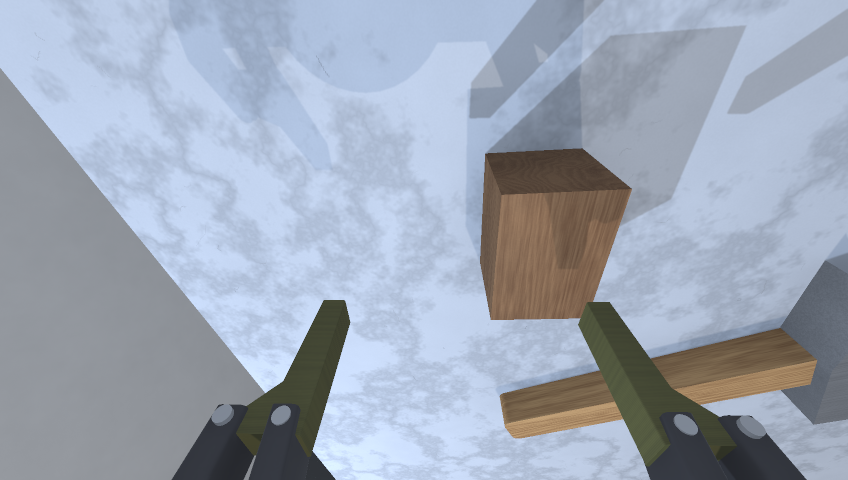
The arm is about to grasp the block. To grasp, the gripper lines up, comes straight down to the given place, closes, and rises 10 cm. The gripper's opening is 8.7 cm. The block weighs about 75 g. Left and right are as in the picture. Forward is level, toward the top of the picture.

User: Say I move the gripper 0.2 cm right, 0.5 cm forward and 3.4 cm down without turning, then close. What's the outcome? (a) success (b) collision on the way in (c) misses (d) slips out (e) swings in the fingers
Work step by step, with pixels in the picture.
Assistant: Open fingertips: (367, 248) and (559, 248)
Their height above the table: 2.9 cm
Way in: a finger hits the block at (585, 280).
Answer: b

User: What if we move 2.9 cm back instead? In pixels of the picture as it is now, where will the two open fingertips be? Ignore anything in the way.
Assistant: (357, 358) and (561, 361)

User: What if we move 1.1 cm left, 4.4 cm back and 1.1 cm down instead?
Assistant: (344, 355) and (523, 358)

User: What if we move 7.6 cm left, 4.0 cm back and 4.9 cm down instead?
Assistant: (249, 292) and (396, 293)

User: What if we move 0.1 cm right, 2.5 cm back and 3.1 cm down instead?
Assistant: (370, 298) and (544, 300)

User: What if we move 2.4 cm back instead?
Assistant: (355, 350) and (565, 353)

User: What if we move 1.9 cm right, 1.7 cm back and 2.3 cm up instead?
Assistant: (392, 396) and (650, 401)

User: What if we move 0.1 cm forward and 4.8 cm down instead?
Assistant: (370, 237) and (544, 237)
